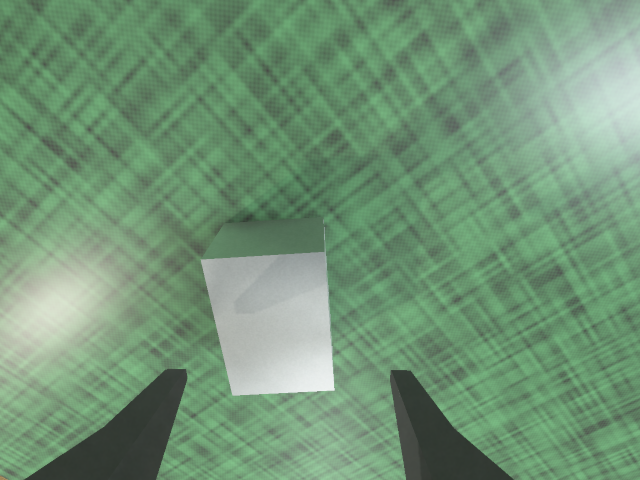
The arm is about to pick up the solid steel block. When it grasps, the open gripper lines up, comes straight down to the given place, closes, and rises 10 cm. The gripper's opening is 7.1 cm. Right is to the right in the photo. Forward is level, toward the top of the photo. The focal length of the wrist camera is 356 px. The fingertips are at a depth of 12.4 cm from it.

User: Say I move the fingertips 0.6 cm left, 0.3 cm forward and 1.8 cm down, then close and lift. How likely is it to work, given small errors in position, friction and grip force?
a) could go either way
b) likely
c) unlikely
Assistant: a
